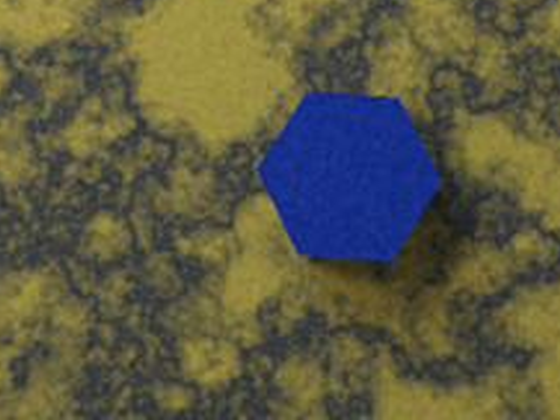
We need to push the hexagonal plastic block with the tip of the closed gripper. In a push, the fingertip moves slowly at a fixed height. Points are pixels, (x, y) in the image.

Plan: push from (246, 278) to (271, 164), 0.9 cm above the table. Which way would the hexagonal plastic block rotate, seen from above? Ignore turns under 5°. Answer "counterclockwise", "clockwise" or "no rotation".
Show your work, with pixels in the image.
In the image, it goes mostly up.
The center of mass is at (347, 175).
The push's line passes left of the center of mass.
Pushing up, left of the center of mass, turns it clockwise.
Answer: clockwise
